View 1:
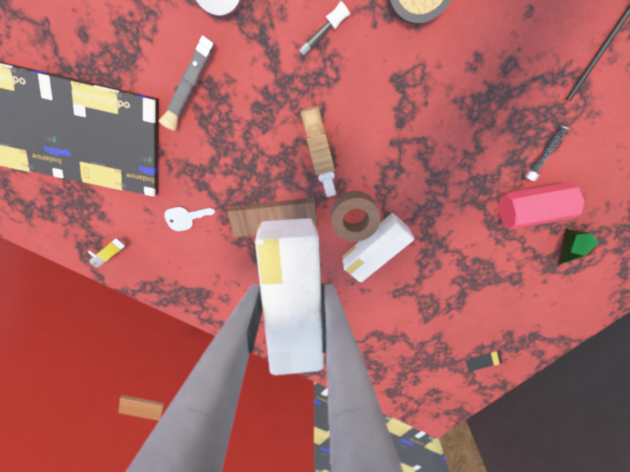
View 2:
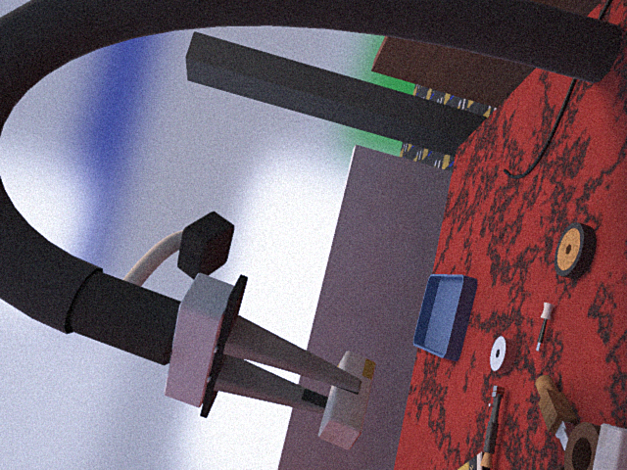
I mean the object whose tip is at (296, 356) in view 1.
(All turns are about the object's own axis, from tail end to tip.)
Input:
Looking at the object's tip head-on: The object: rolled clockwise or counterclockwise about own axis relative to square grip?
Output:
Clockwise
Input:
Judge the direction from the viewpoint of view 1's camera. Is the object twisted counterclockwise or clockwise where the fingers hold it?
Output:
Counterclockwise
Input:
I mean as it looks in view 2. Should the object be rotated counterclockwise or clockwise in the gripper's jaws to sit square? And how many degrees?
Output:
Counterclockwise, 5.1 deg
